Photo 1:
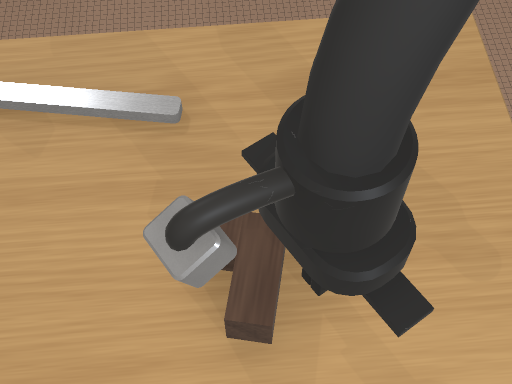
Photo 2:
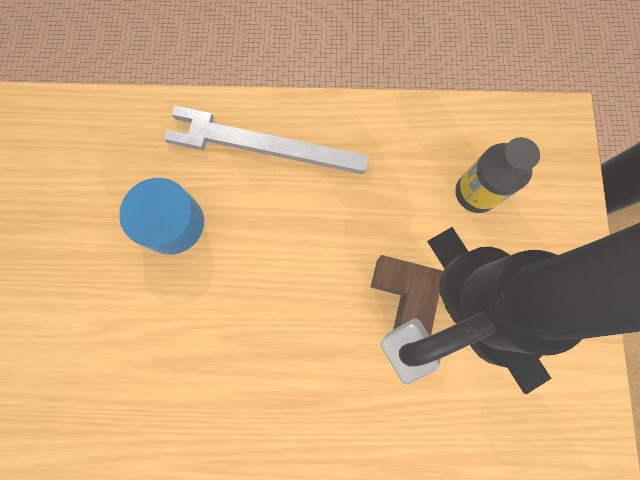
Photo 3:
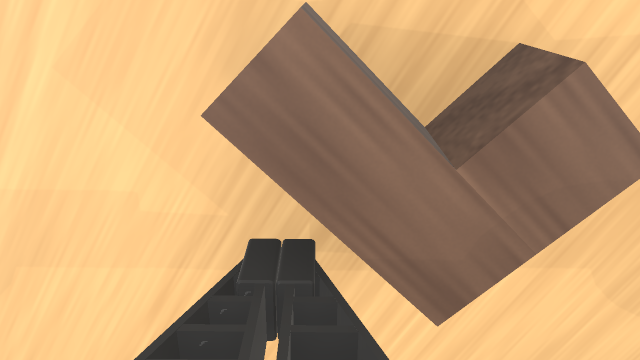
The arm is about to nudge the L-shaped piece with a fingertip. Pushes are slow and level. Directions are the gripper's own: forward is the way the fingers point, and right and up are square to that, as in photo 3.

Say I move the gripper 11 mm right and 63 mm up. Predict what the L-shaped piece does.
It slides, and turns clockwise by about 40° (seen from above).
